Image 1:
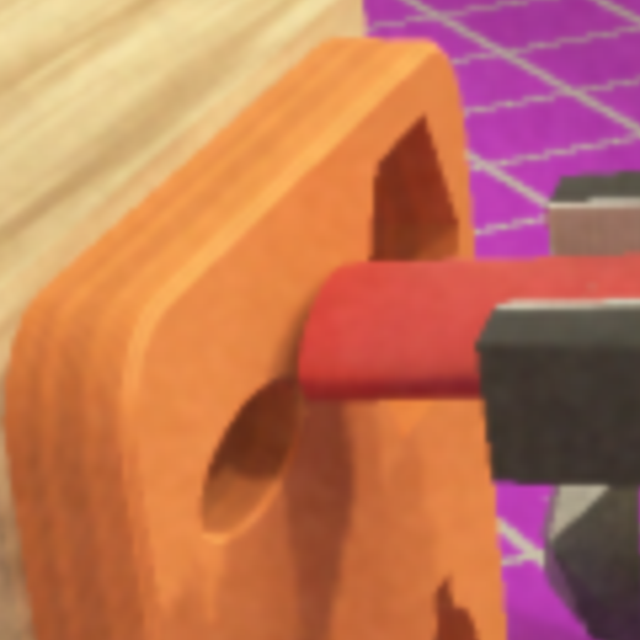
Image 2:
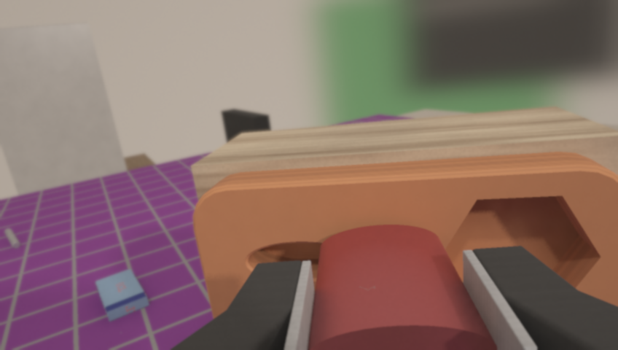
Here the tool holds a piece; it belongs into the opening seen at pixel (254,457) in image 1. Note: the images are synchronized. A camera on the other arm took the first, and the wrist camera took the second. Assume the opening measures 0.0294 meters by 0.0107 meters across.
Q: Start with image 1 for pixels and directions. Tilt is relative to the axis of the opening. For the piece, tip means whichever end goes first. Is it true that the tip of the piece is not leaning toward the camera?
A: No

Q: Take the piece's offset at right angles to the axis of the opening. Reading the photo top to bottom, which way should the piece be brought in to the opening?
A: Toward the bottom

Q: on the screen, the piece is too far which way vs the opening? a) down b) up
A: b

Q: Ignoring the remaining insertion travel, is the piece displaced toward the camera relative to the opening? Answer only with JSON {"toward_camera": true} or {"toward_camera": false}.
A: {"toward_camera": false}

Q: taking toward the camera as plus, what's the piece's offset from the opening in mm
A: -17.5 mm

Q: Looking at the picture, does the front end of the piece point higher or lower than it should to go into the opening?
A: lower
